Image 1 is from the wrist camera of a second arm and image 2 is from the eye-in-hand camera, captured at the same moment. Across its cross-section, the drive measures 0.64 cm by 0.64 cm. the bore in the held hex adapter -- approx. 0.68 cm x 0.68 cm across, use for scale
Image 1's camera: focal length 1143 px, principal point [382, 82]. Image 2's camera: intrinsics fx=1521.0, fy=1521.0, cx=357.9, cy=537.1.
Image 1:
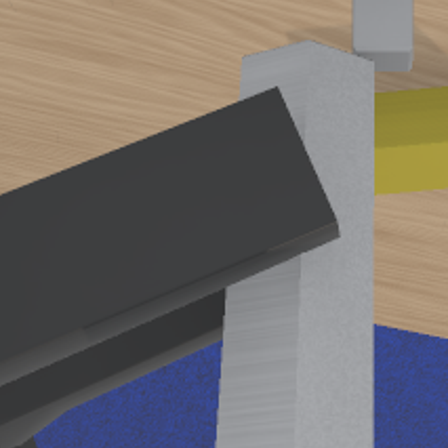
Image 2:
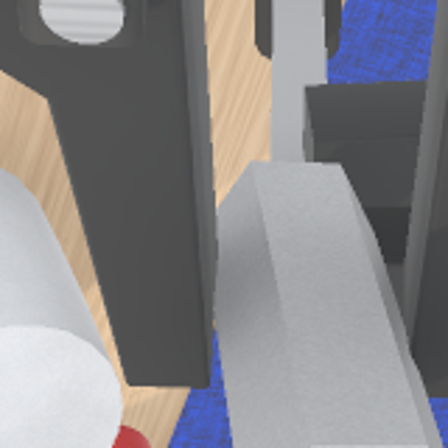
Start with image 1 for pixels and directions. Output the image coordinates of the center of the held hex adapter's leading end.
[308, 75]

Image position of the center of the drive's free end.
[382, 62]

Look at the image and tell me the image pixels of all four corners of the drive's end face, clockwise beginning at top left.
[356, 51], [409, 51], [408, 71], [357, 71]

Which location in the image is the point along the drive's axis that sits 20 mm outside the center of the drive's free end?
[382, 249]

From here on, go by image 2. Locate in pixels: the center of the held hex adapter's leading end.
[288, 230]

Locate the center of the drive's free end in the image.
[300, 301]

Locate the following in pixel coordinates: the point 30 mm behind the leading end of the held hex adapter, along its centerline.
[334, 424]

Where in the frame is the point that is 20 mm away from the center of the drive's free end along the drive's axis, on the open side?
[301, 426]

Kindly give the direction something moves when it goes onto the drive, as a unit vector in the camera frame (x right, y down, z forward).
[-0.03, -0.64, 0.77]

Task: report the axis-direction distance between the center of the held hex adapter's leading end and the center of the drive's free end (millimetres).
1.0 mm

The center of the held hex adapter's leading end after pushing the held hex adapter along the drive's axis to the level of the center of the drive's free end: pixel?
[288, 225]

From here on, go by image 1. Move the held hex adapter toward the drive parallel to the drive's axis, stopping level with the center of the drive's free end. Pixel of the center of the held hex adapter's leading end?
[308, 66]

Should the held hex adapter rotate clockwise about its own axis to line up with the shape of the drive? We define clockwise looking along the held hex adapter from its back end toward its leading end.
yes

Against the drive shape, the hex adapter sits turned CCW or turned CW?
CCW

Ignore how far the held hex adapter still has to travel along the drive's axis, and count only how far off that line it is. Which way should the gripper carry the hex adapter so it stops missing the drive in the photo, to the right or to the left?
It should carry it to the right.

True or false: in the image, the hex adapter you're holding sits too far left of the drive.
True

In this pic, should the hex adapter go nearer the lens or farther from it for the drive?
Nearer

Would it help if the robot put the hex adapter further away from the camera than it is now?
No

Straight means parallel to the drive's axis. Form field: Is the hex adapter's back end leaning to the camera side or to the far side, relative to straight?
The back end leans 6.6° to the camera side.

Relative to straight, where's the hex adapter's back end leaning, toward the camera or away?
It's leaning toward the camera.

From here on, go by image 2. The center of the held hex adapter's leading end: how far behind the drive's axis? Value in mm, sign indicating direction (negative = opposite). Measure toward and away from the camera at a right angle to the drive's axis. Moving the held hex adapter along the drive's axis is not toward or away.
-7.9
